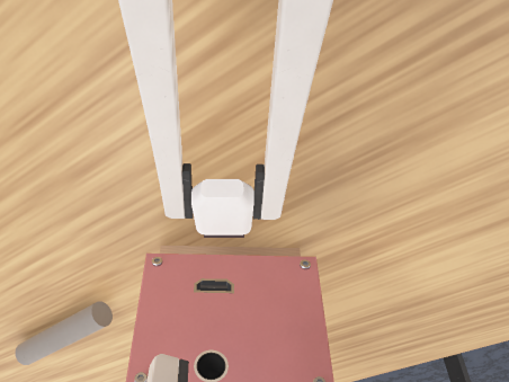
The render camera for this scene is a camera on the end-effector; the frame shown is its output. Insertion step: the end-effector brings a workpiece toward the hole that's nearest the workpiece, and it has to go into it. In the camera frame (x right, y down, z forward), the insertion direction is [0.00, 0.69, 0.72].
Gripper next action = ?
Swing the workpiece's tail end 21° away from the viewer, pivoting on its leading end. Shift the workpiece 4 mm to the left and 3 mm away from the viewer. Then push it straight in.
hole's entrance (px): [214, 285]
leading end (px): [224, 232]
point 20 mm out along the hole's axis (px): [213, 255]
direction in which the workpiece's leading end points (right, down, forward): [0.03, 0.38, 0.92]
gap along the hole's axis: 37 mm
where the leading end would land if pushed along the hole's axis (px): [223, 292]
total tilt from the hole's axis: 21°
